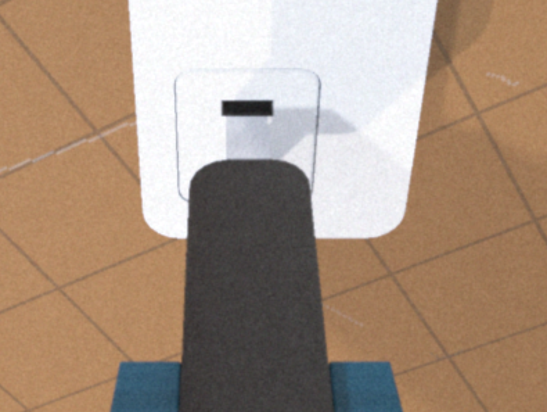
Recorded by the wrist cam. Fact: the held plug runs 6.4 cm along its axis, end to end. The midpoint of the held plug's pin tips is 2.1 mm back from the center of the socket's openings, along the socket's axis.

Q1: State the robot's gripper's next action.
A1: It's lined up and straight, so slide it straight in.
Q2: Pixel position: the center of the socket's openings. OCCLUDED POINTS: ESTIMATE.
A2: [246, 140]
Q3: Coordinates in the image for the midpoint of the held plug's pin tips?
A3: [246, 150]
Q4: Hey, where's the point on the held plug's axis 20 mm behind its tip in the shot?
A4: [248, 245]
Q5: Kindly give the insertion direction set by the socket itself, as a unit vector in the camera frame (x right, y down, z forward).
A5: [0.00, -0.60, 0.80]
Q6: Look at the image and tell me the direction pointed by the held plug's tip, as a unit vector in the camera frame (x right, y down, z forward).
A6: [0.00, -0.60, 0.80]
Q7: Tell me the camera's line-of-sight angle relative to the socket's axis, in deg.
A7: 40
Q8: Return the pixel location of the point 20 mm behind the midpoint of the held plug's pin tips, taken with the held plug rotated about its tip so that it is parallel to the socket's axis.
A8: [248, 244]
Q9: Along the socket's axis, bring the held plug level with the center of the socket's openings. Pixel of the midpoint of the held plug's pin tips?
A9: [245, 141]
